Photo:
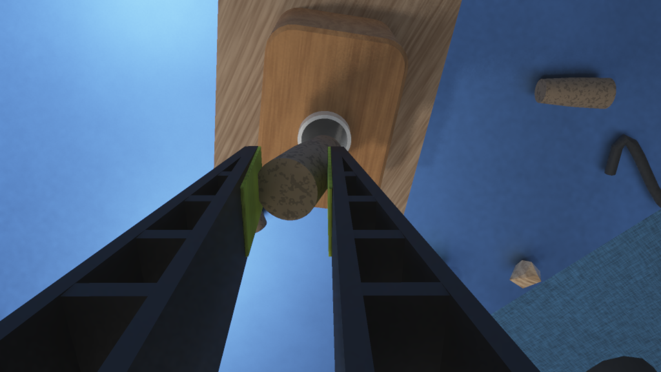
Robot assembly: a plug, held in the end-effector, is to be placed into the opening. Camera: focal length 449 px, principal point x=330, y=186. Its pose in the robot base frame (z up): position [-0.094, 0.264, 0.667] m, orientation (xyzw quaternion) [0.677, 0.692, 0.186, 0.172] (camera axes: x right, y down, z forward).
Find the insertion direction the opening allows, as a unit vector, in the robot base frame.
[0.00, 0.00, -1.00]
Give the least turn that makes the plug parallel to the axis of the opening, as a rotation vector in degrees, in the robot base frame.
[-16, 10, 0]
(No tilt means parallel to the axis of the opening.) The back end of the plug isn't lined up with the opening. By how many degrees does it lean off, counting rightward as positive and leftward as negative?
-15.5°
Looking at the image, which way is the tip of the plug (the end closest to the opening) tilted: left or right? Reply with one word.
right
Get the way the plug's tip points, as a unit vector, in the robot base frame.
[0.17, 0.27, -0.95]
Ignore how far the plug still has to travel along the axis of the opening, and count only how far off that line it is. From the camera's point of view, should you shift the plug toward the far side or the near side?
The near side
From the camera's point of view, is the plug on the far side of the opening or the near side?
The far side
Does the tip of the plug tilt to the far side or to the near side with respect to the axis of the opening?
Far side
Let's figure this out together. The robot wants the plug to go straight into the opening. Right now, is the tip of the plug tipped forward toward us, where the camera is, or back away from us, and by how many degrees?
Back away from us, 10.5 degrees.
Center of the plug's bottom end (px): x=324, y=154
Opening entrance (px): x=324, y=140
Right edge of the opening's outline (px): x=347, y=140
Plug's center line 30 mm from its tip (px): x=296, y=180
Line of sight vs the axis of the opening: 23.5°
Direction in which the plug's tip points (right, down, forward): [0.25, -0.31, 0.92]
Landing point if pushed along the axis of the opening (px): x=324, y=142
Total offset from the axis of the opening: 0.9 mm
